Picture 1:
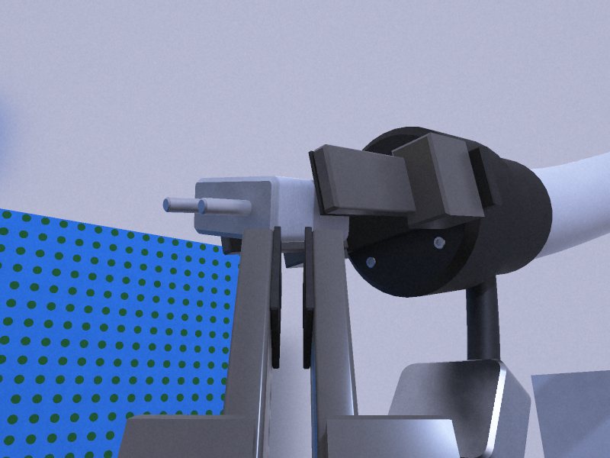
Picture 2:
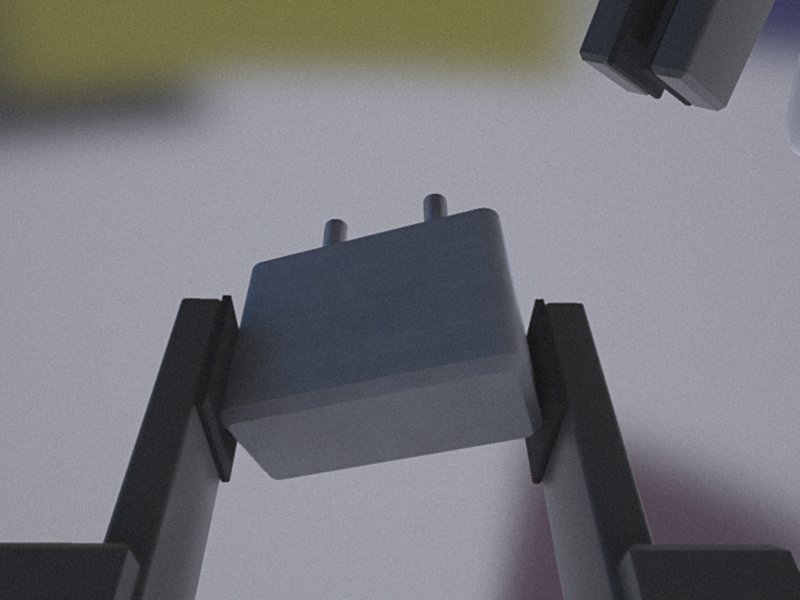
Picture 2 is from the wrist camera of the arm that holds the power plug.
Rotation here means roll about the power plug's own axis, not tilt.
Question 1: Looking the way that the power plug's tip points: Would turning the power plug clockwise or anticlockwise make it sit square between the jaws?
clockwise
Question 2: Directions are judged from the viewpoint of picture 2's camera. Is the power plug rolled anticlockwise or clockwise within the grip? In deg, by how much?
anticlockwise, 18.5°
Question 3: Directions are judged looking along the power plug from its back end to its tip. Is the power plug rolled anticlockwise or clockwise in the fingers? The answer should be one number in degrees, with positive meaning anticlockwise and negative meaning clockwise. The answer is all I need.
18.5
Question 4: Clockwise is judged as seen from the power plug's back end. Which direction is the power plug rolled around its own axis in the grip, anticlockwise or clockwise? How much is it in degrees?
anticlockwise, 18.5°
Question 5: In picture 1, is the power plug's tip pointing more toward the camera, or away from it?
toward
